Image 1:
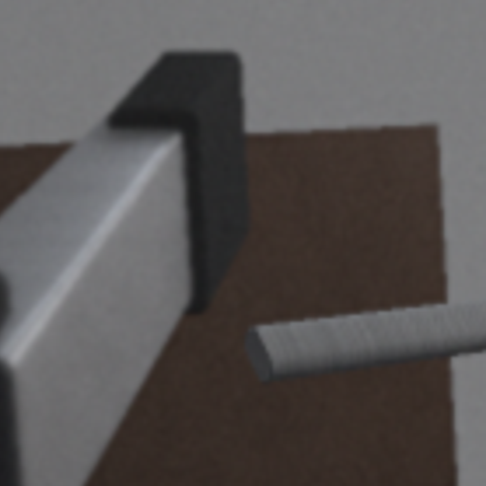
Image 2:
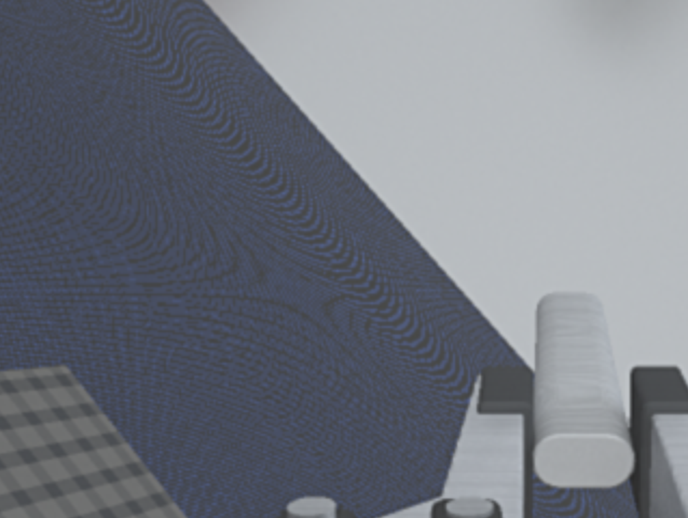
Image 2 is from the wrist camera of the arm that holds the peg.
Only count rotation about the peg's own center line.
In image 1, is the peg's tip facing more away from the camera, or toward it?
Toward
